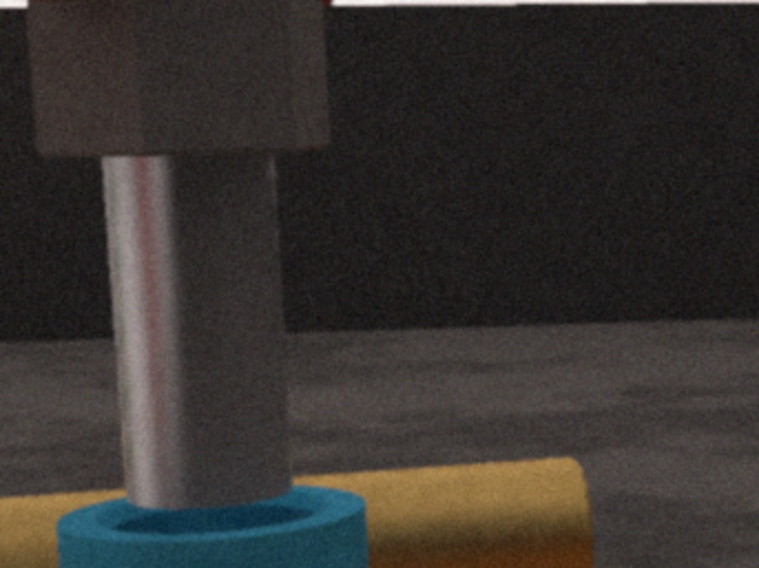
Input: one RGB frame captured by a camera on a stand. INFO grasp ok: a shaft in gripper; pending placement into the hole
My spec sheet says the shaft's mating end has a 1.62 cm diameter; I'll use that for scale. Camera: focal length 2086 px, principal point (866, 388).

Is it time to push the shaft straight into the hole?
Yes. It's lined up and straight, so slide it straight in.
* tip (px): (210, 493)
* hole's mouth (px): (214, 511)
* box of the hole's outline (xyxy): [109, 492, 315, 531]
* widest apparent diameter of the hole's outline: 207 px
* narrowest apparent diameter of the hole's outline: 36 px
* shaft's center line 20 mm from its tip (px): (198, 297)
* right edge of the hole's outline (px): (316, 504)
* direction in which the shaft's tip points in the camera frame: [0.02, 0.99, 0.14]
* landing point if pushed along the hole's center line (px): (212, 513)
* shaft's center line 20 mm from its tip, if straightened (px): (199, 297)
